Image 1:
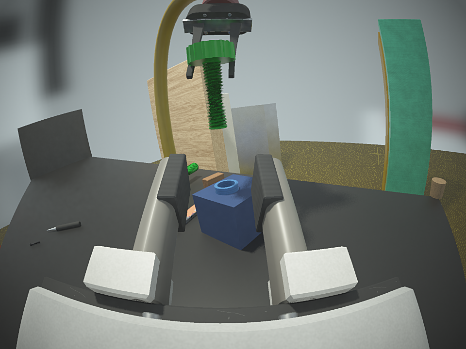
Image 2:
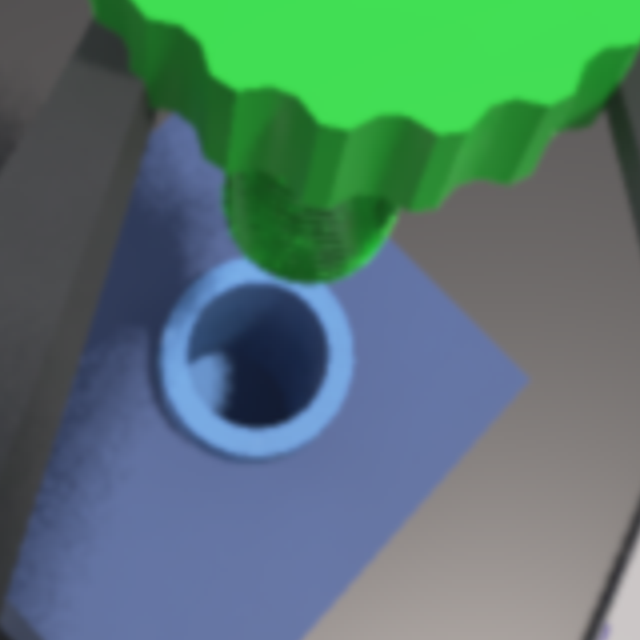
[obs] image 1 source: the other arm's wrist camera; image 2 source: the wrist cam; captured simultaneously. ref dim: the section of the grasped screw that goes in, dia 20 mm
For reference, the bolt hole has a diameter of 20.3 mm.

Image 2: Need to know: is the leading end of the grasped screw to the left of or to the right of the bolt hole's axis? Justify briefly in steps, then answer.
Lower end at (308, 202), bolt hole at (258, 354)
Gap along the axis ≈ 63.4 mm
Pushed straight in, it lands at (248, 328)
Its miss has a component of 10.9 px to the left
Scale that way ≈ 7.06 px/mm
Offset = 10.9 / 7.06 = 1.5 mm
Final answer: Left

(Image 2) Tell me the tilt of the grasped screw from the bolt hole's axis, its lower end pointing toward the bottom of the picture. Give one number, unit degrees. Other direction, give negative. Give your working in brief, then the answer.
Lower end at (308, 202)
50 mm back along its center line: (351, 23)
If it were straight, that would be at (380, 48)
The difference has a component of 23.4 px toward the top of the picture
At about 10.32 px/mm, that's 23.4 / 10.32 = 2.3 mm
Its top leans asin(2.3 / 50) = 3° that way, so its lower end points toward the bottom of the picture
Final answer: 3

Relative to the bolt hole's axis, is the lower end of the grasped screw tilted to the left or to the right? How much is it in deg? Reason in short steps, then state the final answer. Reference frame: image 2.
Lower end at (308, 202)
50 mm back along its center line: (351, 23)
If it were straight, that would be at (380, 48)
The difference has a component of 29.5 px to the left
At about 10.79 px/mm, that's 29.5 / 10.79 = 2.7 mm
Its top leans asin(2.7 / 50) = 3° that way, so its lower end points to the right
Final answer: Right, 3 degrees

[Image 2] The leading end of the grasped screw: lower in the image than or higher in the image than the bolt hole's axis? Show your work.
Lower end at (308, 202), bolt hole at (258, 354)
Gap along the axis ≈ 63.4 mm
Pushed straight in, it lands at (248, 328)
Its miss has a component of 25.4 px toward the top of the picture
Scale that way ≈ 7.27 px/mm
Offset = 25.4 / 7.27 = 3.5 mm
Final answer: Higher

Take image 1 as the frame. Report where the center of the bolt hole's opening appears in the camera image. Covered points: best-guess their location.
(226, 183)

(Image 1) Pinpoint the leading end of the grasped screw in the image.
(218, 127)

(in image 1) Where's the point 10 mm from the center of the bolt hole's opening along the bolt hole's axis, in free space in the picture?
(224, 175)

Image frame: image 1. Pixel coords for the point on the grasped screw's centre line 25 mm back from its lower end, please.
(215, 103)

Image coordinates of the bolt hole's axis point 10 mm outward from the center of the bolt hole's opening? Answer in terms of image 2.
(266, 338)

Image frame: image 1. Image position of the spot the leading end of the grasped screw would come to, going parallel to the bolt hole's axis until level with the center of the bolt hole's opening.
(227, 184)

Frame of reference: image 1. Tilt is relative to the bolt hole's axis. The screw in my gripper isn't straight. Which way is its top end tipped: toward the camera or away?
Toward the camera.
